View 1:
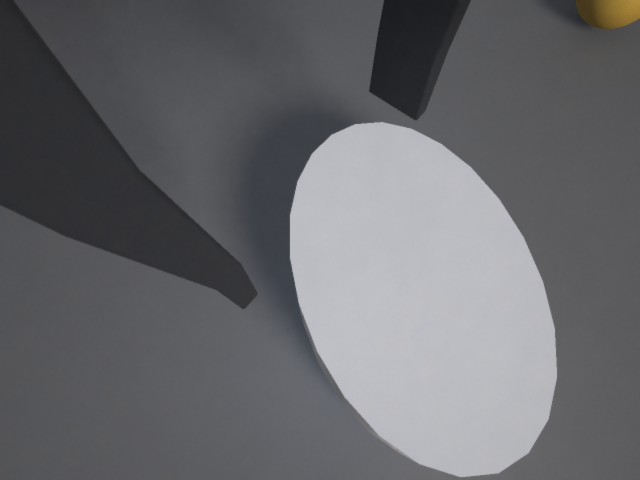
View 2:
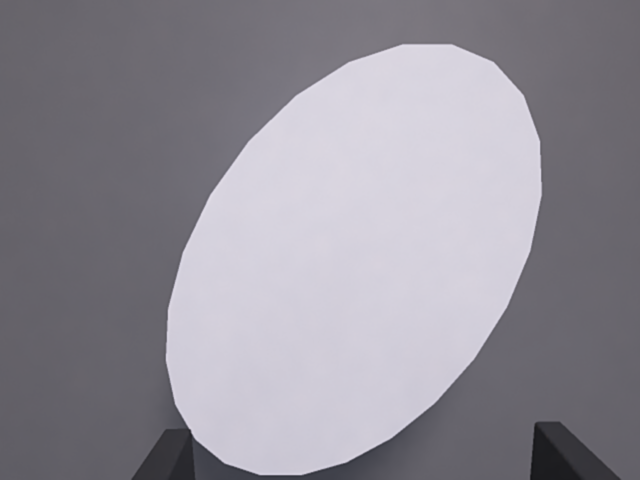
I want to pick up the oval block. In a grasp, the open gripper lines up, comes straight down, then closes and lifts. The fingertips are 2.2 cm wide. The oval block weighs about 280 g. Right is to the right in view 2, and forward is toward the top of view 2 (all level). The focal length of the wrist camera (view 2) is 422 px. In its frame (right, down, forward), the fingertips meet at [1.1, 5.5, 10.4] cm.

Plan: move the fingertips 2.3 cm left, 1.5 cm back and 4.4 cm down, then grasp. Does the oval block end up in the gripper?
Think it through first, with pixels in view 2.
Open fingertips: [167, 417] and [401, 412]
Their height above the table: 1.0 cm
Way in: clear.
The fingers overlap it by 2.6 cm from their tips.
They meet a corner or a slope.
That's too steep for friction to hold.
Answer: No.

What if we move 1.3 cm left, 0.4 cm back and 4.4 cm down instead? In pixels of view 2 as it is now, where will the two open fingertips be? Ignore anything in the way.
[192, 387] and [429, 382]

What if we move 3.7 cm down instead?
[226, 390] and [475, 385]

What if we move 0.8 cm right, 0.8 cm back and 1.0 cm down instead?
[236, 466] and [539, 460]

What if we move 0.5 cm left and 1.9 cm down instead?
[197, 422] and [483, 416]

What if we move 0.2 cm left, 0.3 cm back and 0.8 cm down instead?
[197, 455] and [508, 449]

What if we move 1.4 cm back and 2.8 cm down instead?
[222, 443] and [483, 438]

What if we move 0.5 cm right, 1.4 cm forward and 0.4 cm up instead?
[209, 424] and [569, 417]
